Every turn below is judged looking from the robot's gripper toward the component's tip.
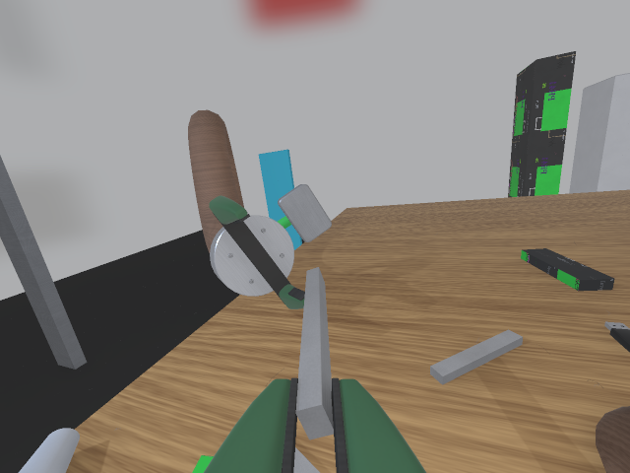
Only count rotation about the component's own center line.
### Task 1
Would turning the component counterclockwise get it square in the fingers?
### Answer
No
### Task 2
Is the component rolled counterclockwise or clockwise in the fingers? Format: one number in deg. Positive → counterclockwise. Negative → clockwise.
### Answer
19
